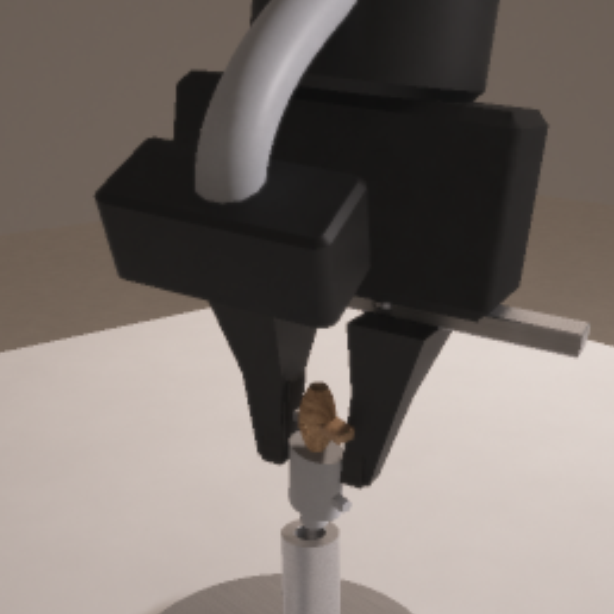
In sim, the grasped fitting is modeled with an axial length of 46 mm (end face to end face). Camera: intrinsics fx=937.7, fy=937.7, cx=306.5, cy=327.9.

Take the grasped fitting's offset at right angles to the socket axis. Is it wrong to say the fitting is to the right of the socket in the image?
No
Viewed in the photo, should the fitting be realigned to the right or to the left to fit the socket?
Left
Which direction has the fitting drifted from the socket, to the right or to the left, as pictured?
It has drifted to the right.
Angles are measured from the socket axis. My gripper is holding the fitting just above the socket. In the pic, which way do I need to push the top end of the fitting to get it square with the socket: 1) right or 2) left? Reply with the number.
2
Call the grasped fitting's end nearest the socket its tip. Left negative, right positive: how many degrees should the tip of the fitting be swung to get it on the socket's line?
2°
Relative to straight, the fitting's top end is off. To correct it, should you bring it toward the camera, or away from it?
away
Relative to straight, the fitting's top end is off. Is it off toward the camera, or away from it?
toward
